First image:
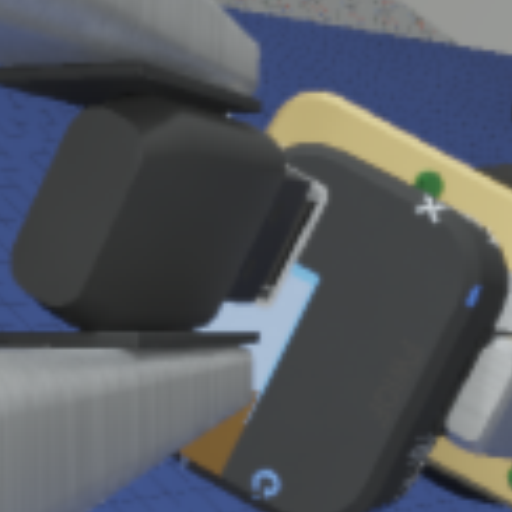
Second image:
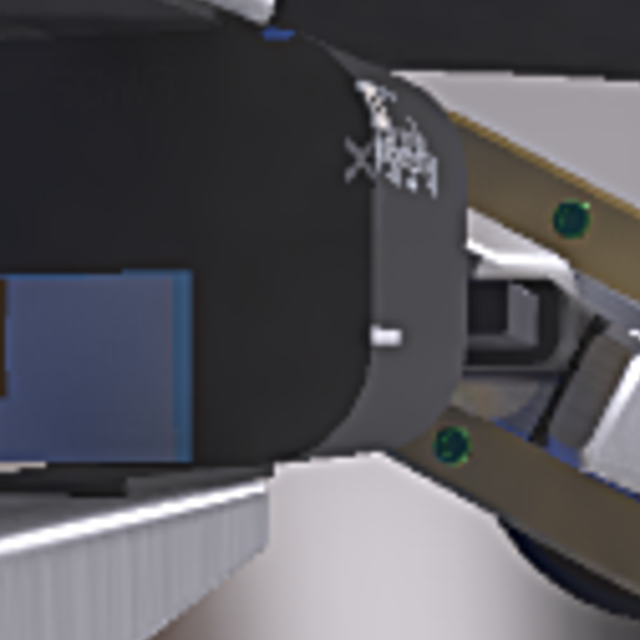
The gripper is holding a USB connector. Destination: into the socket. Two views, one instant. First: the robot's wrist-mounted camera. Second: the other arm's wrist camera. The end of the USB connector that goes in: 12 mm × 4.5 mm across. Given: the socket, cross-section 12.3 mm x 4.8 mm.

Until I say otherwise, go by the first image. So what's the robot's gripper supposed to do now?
Swing the USB connector's tail end 5° right, pivoting on its tip. Move the USB connector 5.2 mm left and 1.0 mm up in the image. Then guide it straight in.

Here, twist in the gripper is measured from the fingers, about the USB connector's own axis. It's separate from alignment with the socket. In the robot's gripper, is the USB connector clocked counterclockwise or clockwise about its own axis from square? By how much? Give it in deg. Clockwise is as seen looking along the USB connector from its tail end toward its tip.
Clockwise, 28°
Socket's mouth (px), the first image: (274,237)
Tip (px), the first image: (263,232)
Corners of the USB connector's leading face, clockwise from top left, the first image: (273,159), (314,182), (255,305), (213,281)
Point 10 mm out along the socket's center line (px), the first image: (248,230)
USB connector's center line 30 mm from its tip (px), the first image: (124,213)
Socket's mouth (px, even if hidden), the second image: (326,370)
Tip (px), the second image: (438,307)
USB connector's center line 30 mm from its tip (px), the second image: (510,339)
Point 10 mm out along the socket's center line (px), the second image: (369,371)
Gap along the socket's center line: 23.5 mm
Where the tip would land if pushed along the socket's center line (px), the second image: (345,298)
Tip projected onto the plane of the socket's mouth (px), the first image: (324,247)
